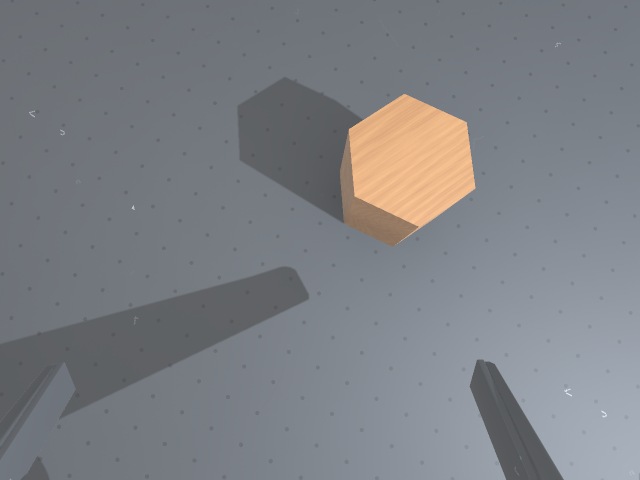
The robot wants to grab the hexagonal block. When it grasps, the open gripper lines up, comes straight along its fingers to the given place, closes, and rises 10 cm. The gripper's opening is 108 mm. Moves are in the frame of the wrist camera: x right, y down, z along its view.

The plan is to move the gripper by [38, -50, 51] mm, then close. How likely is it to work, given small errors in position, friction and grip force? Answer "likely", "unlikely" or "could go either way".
likely

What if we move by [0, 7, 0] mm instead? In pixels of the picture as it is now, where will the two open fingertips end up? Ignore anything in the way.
[71, 399] and [472, 396]
